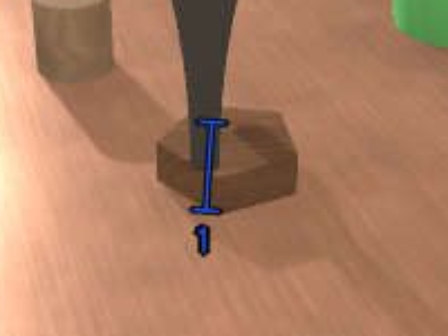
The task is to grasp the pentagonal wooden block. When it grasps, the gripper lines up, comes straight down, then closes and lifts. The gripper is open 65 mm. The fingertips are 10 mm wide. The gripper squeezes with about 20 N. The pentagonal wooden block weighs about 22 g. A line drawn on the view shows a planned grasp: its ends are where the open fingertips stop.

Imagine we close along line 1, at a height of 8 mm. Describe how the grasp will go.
It's held firmly, and lifts cleanly.
